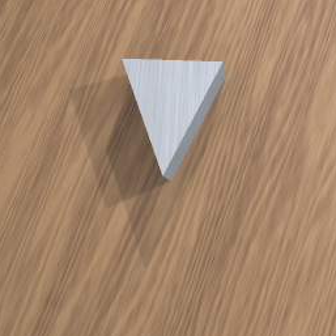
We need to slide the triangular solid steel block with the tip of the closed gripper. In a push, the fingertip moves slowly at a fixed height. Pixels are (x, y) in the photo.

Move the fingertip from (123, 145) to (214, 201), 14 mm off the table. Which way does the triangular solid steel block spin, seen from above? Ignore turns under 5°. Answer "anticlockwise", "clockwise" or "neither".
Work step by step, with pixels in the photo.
In the photo, it goes mostly right.
The center of mass is at (173, 103).
The push's line passes below the center of mass.
Pushing right, below the center of mass, turns it counterclockwise.
Answer: anticlockwise
